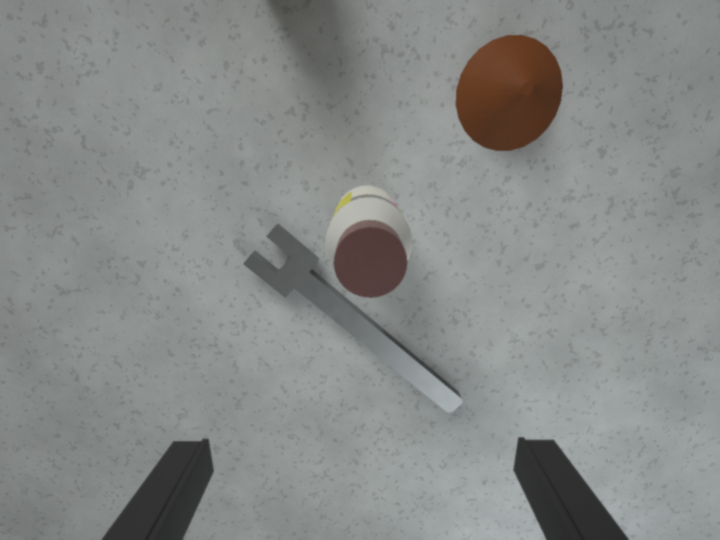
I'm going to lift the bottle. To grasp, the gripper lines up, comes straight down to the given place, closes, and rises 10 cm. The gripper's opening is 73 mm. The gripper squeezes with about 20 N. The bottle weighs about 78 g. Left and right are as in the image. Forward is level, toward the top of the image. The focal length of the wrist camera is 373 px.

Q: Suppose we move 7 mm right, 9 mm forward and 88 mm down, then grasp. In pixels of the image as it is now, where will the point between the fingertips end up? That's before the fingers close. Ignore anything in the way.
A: (376, 289)

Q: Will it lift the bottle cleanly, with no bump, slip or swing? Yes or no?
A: No

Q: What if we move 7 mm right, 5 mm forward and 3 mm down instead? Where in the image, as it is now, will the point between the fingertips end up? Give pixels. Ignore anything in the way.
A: (391, 429)

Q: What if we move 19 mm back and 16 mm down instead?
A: (362, 461)

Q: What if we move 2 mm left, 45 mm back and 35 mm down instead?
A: (356, 478)
